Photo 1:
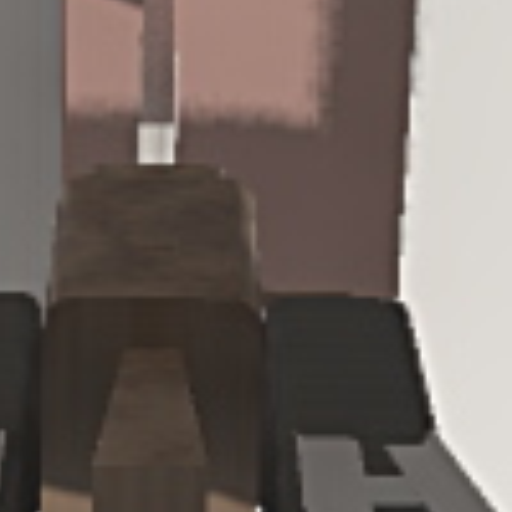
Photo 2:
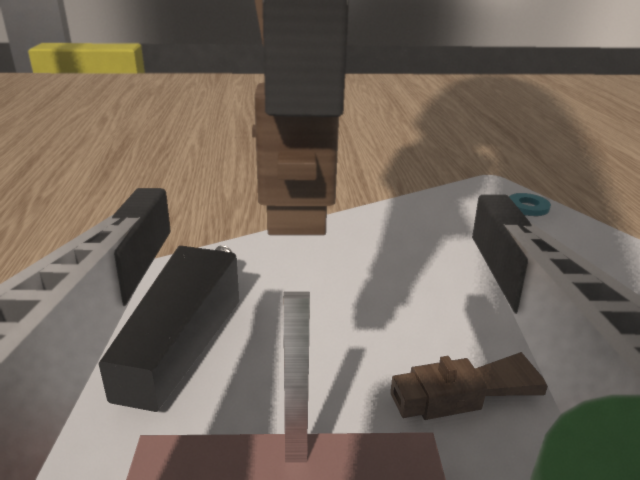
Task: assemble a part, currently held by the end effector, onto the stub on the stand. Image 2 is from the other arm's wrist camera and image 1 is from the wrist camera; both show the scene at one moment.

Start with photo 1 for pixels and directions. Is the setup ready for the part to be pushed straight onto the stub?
Yes. It's lined up and straight, so slide it straight on.

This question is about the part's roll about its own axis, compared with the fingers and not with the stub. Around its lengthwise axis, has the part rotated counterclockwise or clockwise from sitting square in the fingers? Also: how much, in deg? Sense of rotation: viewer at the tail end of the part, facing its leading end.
0°
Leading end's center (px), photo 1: (154, 252)
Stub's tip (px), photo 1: (156, 167)
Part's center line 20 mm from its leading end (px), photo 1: (152, 358)
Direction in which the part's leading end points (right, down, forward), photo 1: [0.01, -0.44, 0.90]
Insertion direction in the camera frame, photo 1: [0.01, -0.44, 0.90]
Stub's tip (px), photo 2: (296, 295)
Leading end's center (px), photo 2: (296, 226)
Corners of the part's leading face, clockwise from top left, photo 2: (269, 216), (324, 216), (326, 236), (267, 235)
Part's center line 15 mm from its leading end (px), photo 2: (297, 165)
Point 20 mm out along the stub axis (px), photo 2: (296, 223)
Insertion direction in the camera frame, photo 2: [-0.02, 0.87, 0.49]
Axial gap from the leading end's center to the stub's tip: 19 mm
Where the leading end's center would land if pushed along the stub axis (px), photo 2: (296, 295)
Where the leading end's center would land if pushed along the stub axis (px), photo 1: (156, 167)
